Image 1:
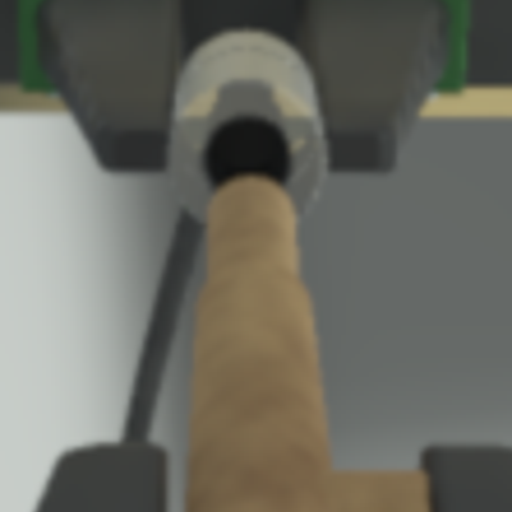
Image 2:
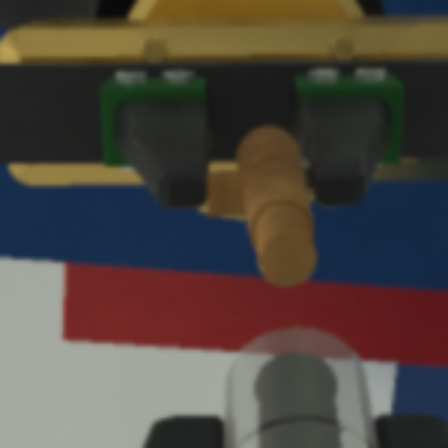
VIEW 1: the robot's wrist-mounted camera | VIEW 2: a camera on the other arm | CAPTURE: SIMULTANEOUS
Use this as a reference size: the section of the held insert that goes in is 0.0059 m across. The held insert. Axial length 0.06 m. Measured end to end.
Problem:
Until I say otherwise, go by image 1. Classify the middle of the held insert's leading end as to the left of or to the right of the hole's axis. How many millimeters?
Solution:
0.0 mm
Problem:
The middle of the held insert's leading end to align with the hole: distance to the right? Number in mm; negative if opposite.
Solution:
0.0
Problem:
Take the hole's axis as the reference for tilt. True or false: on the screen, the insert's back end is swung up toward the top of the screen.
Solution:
False
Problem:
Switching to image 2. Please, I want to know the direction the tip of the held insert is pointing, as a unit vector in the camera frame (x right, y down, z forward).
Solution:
[0.01, 0.42, -0.91]
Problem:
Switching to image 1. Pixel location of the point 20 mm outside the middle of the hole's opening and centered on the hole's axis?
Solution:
(249, 226)
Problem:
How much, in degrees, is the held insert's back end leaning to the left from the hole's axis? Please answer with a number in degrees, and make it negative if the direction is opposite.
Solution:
-1
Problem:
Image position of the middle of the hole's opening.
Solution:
(247, 161)
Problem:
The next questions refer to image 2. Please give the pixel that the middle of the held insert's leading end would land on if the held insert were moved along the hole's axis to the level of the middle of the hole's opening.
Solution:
(295, 375)
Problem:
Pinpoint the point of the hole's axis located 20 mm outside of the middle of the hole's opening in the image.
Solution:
(288, 280)
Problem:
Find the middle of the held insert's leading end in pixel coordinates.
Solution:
(287, 259)
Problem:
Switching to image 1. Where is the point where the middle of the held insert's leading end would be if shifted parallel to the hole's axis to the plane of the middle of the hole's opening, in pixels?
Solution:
(247, 145)
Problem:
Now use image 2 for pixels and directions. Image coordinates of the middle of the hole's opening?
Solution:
(295, 387)
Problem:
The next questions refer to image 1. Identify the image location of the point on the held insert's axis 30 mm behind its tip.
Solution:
(259, 470)
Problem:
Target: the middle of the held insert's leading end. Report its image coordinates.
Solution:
(250, 216)
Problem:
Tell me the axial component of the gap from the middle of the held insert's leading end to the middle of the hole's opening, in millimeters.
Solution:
22.2 mm
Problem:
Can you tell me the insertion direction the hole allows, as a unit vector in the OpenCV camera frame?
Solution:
[0.01, -0.43, 0.90]
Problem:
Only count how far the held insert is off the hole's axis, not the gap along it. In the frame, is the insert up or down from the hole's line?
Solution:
It's up from the line in the frame.
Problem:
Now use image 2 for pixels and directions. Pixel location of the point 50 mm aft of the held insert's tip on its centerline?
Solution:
(270, 172)
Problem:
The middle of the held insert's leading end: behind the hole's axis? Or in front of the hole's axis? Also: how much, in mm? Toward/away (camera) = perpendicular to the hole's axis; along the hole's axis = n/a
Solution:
in front, 1.3 mm
